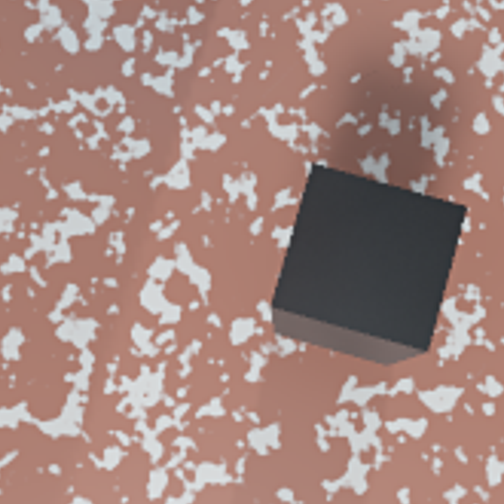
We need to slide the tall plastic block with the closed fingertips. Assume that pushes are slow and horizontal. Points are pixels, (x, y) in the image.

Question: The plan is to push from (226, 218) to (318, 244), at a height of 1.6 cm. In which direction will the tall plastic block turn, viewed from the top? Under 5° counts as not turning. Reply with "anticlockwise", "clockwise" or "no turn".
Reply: clockwise
